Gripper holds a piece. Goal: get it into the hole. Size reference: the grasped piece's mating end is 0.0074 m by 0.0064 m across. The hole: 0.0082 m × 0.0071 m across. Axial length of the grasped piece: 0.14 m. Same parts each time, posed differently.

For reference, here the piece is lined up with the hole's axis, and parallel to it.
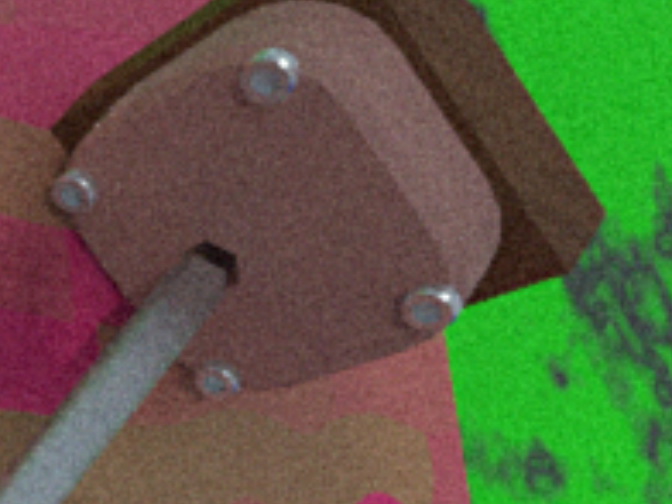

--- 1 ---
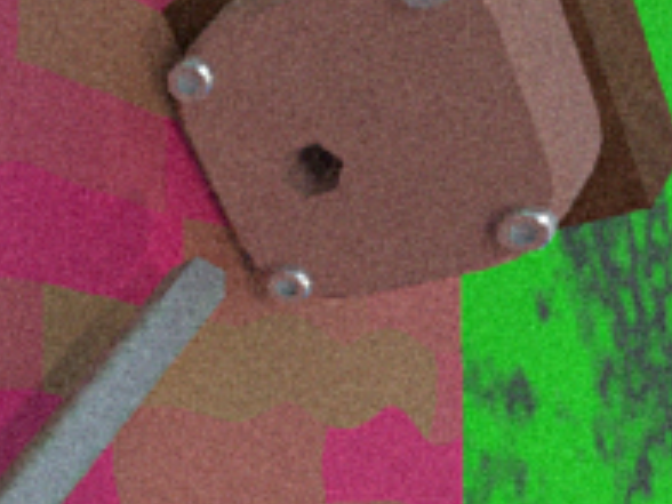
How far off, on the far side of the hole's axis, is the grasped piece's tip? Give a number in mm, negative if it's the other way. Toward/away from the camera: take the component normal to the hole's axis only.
3.4

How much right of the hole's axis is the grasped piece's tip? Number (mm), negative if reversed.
-2.4

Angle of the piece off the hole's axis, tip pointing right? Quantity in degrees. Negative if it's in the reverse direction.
0

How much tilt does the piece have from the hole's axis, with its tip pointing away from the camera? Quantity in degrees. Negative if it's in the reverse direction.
0

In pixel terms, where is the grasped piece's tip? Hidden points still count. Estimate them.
(200, 279)

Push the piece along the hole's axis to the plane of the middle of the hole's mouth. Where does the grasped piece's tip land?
(279, 180)

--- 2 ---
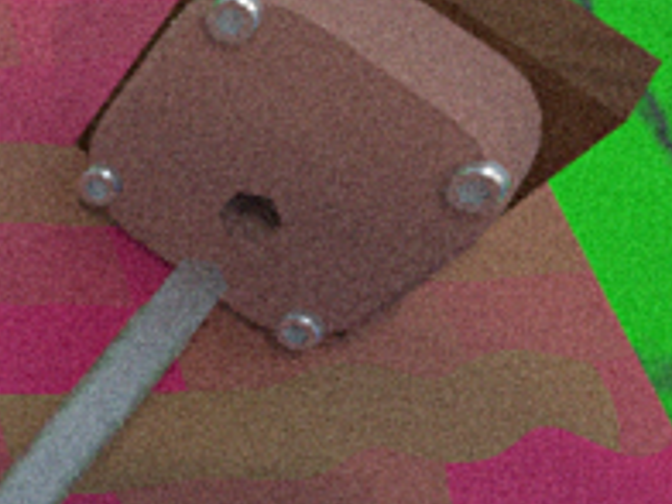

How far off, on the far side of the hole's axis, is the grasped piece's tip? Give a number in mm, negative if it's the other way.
2.1

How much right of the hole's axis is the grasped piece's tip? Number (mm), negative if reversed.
-0.3

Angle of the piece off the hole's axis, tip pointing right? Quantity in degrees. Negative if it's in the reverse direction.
1

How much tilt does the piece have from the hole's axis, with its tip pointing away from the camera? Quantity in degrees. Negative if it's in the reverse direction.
0

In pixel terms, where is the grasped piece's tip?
(200, 279)

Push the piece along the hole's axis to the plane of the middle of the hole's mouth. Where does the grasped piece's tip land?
(238, 229)

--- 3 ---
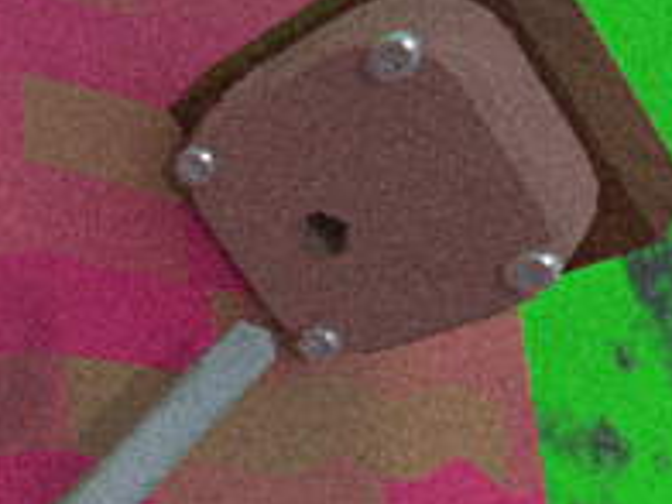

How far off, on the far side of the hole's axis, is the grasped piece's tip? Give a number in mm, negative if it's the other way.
-3.1

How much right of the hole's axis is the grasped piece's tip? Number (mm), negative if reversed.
1.5

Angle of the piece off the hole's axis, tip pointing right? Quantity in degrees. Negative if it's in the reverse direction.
3

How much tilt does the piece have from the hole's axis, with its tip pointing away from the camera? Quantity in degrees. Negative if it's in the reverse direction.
2

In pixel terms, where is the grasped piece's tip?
(248, 343)

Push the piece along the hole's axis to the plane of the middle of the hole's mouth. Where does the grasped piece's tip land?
(343, 225)
